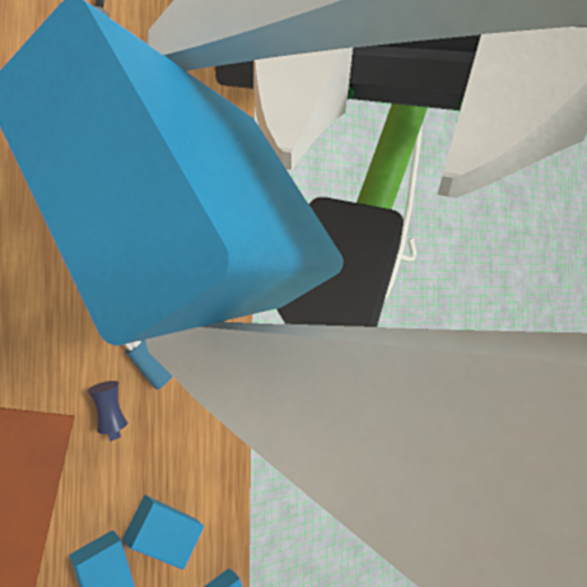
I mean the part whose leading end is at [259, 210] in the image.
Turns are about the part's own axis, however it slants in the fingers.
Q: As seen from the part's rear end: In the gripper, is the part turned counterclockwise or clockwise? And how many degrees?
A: 32° counterclockwise

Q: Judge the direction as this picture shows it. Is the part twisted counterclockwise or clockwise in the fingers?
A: counterclockwise
